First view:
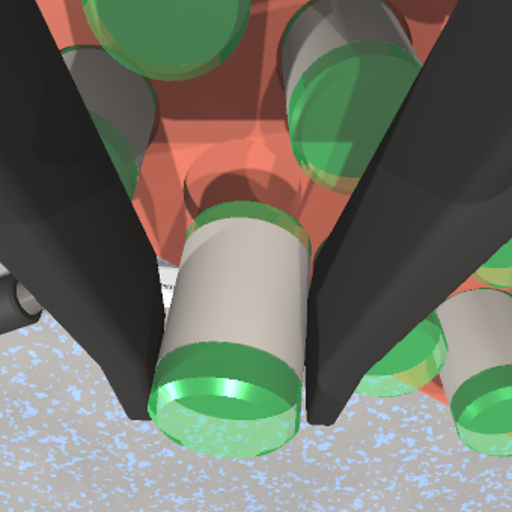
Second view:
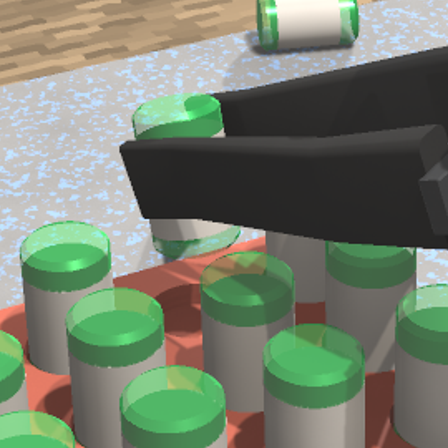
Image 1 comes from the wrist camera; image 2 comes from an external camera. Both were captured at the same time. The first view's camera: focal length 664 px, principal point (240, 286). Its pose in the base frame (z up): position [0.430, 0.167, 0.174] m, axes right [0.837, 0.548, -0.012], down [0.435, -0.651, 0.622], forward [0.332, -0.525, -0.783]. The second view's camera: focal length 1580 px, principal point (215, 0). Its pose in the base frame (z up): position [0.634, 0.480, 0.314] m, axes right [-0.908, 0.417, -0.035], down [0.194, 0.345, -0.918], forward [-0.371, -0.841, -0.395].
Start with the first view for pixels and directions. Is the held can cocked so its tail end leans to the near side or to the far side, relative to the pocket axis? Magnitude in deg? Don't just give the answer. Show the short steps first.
If it were straight, the held can would be seen about 34° from end-on
It's seen about 47° from end-on
Its tail end leans 47 - 34 = 13° to the far side, so its leading end points to the near side
=> 13 degrees to the far side
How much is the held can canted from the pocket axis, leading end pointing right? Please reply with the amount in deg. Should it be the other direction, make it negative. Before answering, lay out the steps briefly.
Leading end at (249, 240)
30 mm back along its center line: (232, 356)
If it were straight, that would be at (249, 335)
The difference has a component of 16.9 px left
At about 5.46 px/mm, that's 16.9 / 5.46 = 3.1 mm
Its tail end leans asin(3.1 / 30) = 6° that way, so its leading end points right
=> 6
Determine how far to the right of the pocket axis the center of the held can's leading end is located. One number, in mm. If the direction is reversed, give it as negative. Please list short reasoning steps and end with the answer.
Leading end at (249, 240), pocket at (242, 193)
Gap along the axis ≈ 26.1 mm
Pushed straight in, it lands at (249, 180)
Its miss has a component of 7.4 px right
Scale that way ≈ 4.04 px/mm
Offset = 7.4 / 4.04 = 1.8 mm
=> 1.8
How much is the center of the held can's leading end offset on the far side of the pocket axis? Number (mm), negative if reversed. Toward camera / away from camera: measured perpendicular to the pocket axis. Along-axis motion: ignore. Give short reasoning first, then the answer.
The first view: leading end at (249, 240), pocket at (242, 193)
The second view: leading end at (198, 244), pocket at (194, 310)
Let g be the gap along the axis, d the offset away from the first view's camera, and s the offset to the right in the first view
s ≈ 1.8 mm
In the first view it looks 9.9 mm out along the axis: 0.51 g + 0.86 d - 0.01 s = 9.9
In the second view it looks 19.5 mm out along the axis: 0.83 g + 0.32 d - 0.46 s = 19.5
Solving: g = 26.0 mm, d = -3.9 mm
=> -3.9
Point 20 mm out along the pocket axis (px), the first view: (241, 239)
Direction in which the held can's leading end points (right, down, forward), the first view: [0.12, -0.77, 0.63]
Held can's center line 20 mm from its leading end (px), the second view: (187, 182)
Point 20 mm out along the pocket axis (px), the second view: (191, 255)
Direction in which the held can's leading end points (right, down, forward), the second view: [0.16, 0.97, 0.20]
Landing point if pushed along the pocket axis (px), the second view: (201, 316)
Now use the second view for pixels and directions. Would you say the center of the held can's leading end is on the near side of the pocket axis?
Yes
